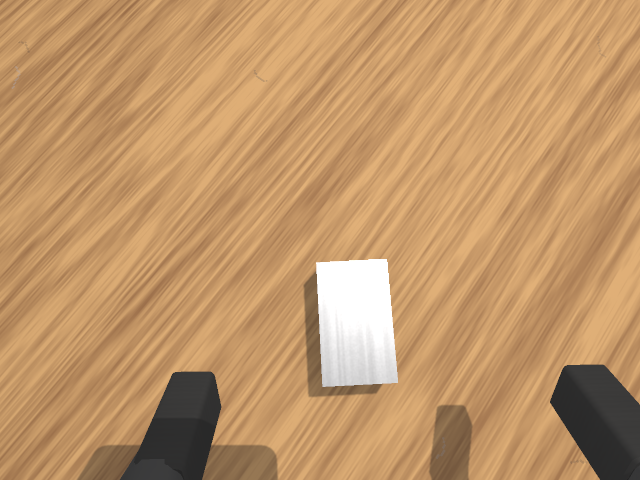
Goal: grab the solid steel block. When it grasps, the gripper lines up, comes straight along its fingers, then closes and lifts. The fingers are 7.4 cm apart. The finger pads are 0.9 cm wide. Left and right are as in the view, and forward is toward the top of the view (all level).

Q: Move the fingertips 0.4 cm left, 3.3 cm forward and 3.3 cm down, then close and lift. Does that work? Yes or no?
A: Yes

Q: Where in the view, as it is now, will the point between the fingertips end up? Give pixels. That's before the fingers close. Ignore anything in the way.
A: (352, 261)

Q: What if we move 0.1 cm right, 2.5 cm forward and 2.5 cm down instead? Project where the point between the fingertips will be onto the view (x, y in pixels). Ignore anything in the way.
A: (373, 284)

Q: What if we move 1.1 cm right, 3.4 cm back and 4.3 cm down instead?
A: (401, 479)

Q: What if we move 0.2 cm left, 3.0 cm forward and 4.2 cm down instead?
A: (356, 273)

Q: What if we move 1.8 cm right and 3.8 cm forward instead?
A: (456, 220)

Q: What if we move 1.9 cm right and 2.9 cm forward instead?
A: (462, 258)

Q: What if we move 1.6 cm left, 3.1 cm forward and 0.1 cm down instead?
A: (314, 249)

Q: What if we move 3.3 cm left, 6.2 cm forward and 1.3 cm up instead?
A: (236, 100)
